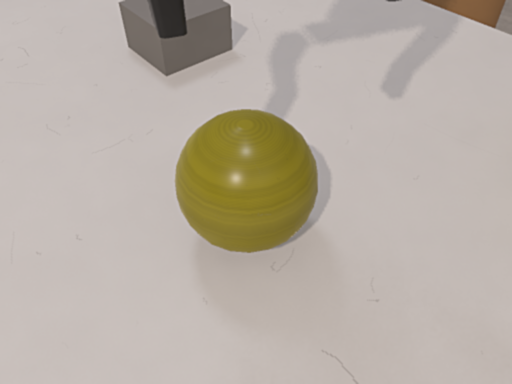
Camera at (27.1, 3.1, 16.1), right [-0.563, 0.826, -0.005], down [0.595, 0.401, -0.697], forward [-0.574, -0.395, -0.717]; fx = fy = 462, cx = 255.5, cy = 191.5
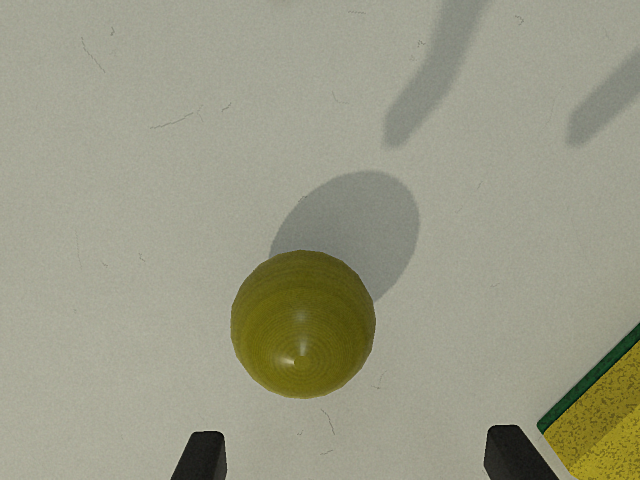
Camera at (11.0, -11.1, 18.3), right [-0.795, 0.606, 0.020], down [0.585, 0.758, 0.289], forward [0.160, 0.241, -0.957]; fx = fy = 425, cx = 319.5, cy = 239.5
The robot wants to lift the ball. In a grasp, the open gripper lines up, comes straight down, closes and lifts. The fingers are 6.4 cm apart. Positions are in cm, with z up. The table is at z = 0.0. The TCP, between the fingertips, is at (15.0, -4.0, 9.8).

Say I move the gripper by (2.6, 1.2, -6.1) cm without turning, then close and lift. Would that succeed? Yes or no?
No

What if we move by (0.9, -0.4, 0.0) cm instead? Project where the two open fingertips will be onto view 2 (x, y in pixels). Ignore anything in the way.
(187, 459) and (445, 453)

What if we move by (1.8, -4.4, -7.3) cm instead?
(153, 261) and (317, 259)

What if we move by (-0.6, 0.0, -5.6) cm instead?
(267, 328) and (439, 325)
